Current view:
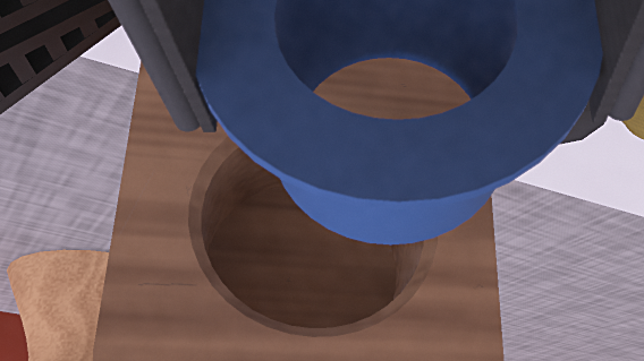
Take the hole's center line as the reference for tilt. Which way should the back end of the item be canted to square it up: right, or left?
It should be canted right.
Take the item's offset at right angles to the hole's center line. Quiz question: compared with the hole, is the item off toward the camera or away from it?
Away from it
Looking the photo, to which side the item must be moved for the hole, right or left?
Left
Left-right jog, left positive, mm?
7 mm
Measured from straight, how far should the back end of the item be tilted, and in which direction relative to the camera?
4°, away from the camera
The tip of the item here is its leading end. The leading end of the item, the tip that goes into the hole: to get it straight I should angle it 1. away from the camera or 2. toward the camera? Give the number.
2
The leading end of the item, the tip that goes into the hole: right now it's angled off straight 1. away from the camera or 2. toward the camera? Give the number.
1
